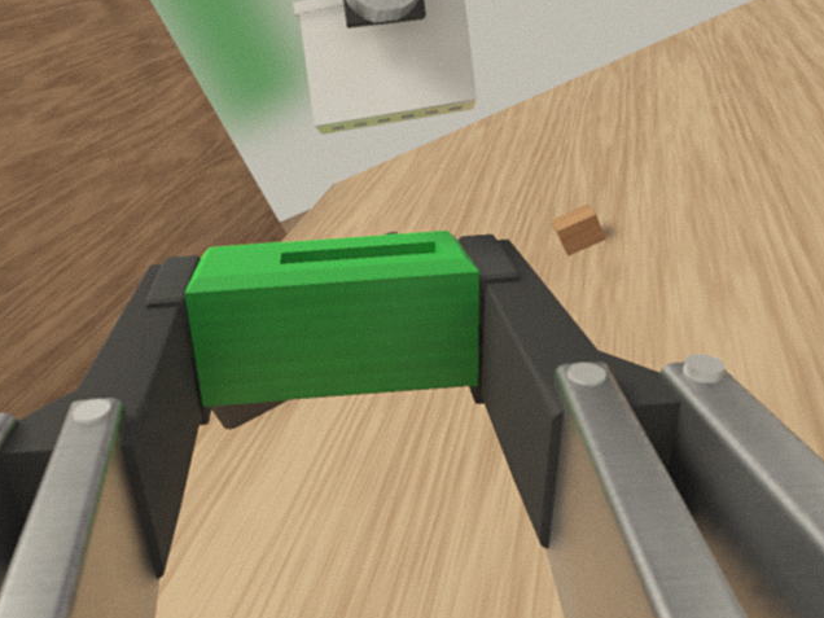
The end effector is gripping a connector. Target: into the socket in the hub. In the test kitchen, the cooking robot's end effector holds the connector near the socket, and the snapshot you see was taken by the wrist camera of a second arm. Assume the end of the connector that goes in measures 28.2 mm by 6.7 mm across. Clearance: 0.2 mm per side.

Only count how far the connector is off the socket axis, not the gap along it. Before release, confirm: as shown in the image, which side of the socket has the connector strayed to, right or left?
Right
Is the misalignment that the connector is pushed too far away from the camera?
Yes
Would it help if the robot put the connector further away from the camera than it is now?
No
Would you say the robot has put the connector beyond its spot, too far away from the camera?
Yes
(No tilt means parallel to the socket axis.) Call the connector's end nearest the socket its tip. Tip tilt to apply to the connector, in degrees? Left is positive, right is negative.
+5°
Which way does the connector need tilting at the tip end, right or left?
Left
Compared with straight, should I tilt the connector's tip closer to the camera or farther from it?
Farther from the camera.
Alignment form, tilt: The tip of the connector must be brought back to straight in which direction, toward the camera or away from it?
The tip must be brought back 20° away from the camera.
